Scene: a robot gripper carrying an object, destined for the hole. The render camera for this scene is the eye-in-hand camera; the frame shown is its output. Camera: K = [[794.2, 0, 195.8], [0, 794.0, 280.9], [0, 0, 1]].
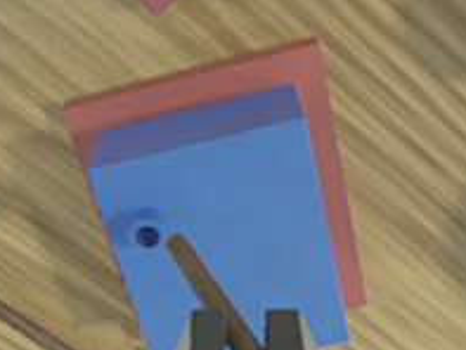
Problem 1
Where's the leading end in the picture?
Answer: x=176, y=243
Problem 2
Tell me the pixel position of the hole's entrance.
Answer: x=147, y=238
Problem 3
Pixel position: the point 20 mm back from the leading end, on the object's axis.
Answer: x=200, y=280
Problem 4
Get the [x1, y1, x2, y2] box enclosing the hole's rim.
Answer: [135, 227, 159, 249]
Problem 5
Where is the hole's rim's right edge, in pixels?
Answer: x=159, y=239
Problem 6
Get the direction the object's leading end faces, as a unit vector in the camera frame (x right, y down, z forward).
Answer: [-0.29, -0.44, 0.85]
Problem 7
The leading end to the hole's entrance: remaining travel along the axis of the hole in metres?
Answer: 0.0093 m
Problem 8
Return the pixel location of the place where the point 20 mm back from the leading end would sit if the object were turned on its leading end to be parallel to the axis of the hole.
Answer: x=173, y=284
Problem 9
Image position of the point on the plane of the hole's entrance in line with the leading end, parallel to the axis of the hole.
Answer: x=177, y=227
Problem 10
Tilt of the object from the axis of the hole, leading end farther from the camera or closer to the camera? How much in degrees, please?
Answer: 4 degrees farther
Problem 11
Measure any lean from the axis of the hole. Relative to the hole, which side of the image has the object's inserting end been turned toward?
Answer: Left
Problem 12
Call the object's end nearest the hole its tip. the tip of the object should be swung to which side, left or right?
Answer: right
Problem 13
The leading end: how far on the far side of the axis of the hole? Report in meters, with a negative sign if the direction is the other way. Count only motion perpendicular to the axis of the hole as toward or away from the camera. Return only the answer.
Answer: -0.0042
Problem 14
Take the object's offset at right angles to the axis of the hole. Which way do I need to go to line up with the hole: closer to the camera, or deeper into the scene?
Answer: Deeper into the scene.
